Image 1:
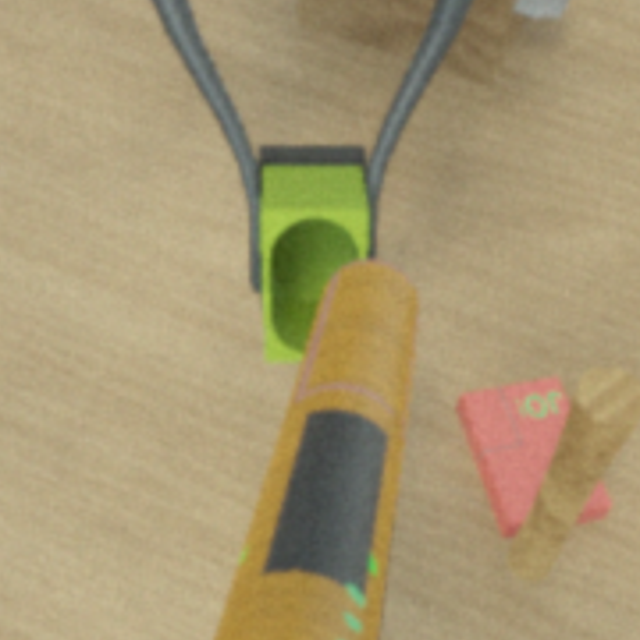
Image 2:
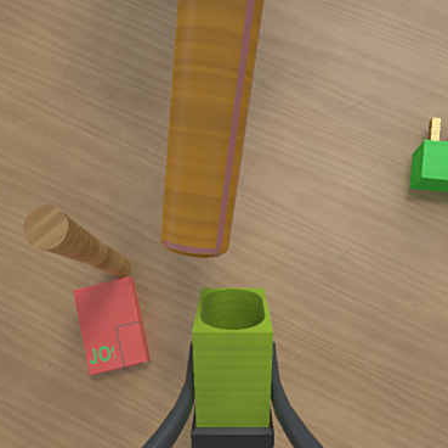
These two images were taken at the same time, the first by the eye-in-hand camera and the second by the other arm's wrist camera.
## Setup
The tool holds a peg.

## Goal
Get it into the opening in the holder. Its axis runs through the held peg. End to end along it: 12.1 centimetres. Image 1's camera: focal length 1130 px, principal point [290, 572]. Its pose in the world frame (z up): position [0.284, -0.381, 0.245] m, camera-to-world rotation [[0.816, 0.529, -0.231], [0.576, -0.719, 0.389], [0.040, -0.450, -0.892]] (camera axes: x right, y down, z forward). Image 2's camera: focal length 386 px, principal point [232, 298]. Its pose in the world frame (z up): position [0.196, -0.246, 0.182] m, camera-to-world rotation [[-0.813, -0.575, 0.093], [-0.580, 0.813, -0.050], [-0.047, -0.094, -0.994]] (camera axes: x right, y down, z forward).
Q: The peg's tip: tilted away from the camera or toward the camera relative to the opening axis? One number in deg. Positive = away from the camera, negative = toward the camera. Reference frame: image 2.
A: 1
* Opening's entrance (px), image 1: [314, 289]
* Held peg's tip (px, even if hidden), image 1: [369, 331]
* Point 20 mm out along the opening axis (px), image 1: [316, 329]
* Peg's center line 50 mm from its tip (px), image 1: [341, 463]
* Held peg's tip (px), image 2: [196, 243]
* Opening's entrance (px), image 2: [232, 307]
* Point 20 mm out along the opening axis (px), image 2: [232, 239]
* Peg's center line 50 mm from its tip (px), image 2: [220, 28]
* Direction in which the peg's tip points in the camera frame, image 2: [-0.14, 0.91, 0.38]
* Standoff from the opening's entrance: 18.6 mm
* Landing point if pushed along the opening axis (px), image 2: [198, 305]
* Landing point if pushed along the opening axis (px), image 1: [363, 294]

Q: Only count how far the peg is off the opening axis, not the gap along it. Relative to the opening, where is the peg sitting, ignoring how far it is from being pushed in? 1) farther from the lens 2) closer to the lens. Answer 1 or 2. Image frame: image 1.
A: 1

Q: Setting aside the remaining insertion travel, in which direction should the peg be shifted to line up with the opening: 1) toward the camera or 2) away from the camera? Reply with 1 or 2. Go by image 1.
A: 1

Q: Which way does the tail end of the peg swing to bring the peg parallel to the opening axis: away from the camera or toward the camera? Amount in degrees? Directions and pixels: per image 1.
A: Away, 1°
